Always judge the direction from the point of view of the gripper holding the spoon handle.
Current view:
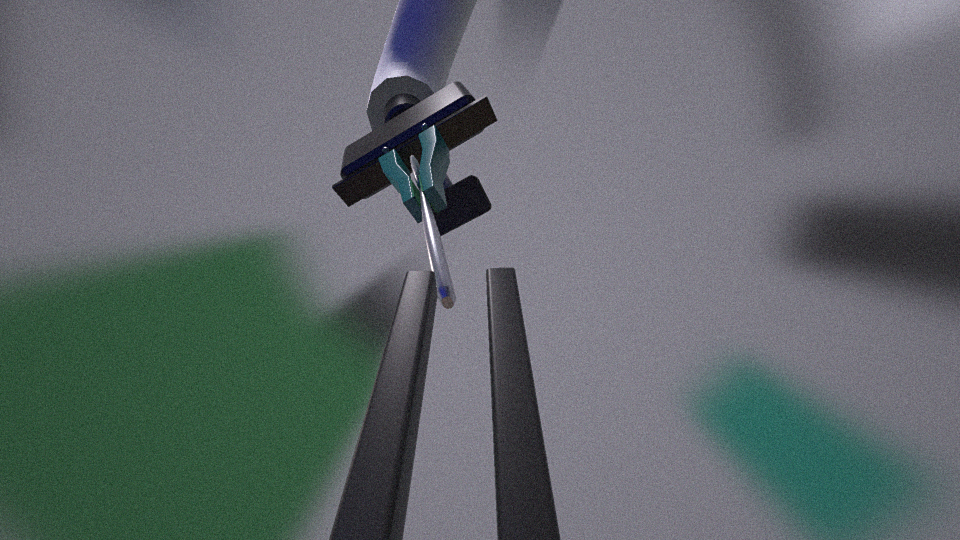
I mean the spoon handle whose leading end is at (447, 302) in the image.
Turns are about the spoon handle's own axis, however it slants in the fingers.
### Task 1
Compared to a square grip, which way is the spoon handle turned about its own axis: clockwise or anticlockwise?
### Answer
anticlockwise
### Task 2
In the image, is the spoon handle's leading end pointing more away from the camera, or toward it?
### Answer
toward
